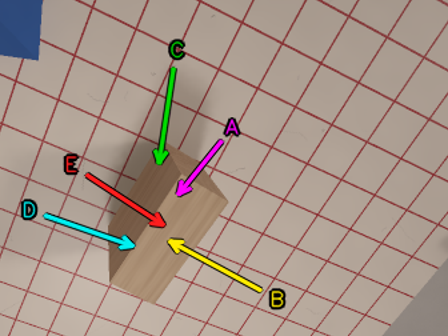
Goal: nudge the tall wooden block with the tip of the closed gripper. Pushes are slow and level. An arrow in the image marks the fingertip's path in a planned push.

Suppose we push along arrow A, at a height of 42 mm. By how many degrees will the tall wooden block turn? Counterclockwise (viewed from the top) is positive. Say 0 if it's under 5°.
0
